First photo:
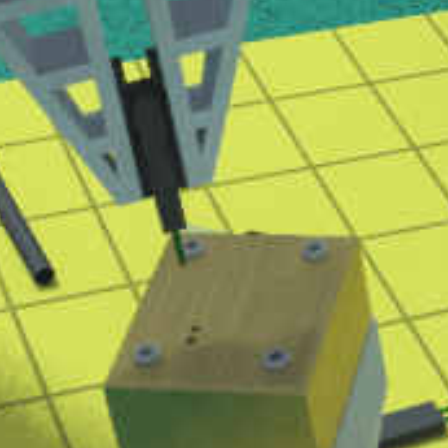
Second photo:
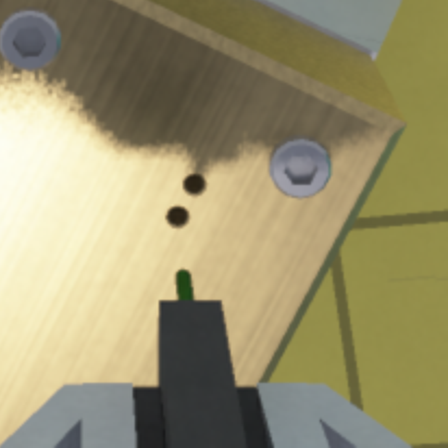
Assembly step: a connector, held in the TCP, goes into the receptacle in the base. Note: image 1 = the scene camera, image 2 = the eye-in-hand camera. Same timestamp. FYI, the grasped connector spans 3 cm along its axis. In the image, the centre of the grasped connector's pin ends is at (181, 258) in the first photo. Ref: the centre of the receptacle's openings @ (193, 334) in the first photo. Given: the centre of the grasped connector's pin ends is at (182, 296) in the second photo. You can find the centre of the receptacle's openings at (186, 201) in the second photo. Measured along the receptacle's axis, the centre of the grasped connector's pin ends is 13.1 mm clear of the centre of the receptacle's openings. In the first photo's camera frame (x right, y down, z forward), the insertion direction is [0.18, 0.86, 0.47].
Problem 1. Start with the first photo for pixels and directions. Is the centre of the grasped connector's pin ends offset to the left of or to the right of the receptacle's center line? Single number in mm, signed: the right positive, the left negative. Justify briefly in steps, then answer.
Tip at (181, 258), receptacle at (193, 334)
Gap along the axis ≈ 13.1 mm
Pushed straight in, it lands at (197, 328)
Its miss has a component of 5.7 px to the right
Scale that way ≈ 6.72 px/mm
Offset = 5.7 / 6.72 = 0.8 mm
Answer: +0.8
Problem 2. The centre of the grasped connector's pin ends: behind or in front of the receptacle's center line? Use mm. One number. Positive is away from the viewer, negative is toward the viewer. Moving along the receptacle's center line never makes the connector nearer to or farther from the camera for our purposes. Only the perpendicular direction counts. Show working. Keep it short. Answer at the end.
The first photo: tip at (181, 258), receptacle at (193, 334)
The second photo: tip at (182, 296), receptacle at (186, 201)
Let g be the gap along the axis, d the offset away from the first photo's camera, and s the offset to the right in the first photo
s ≈ 0.9 mm
In the first photo it looks 10.9 mm out along the axis: 0.78 g + 0.62 d = 10.9
In the second photo it looks 5.5 mm out along the axis: 0.36 g + 0.92 d - 0.16 s = 5.5
Solving: g = 13.2 mm, d = 1.0 mm
Answer: +1.0
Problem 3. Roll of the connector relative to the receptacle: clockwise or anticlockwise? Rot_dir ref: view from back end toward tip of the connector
Anticlockwise
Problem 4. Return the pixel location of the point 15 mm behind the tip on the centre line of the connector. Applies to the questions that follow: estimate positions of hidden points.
(161, 175)
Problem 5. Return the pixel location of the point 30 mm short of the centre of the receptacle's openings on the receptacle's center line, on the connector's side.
(154, 169)
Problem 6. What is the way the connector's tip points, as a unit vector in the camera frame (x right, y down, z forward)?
[0.18, 0.86, 0.47]
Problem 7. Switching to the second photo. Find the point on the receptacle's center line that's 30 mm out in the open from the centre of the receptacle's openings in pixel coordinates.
(217, 418)
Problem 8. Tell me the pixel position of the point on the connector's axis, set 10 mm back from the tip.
(192, 373)
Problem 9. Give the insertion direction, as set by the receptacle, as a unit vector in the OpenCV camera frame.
[0.00, -0.16, 0.99]
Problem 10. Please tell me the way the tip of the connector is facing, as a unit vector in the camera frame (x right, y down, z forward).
[0.00, -0.16, 0.99]
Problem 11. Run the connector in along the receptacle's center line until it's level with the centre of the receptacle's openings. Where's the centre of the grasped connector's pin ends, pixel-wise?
(173, 214)
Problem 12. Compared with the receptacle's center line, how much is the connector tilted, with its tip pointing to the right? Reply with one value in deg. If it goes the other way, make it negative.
0
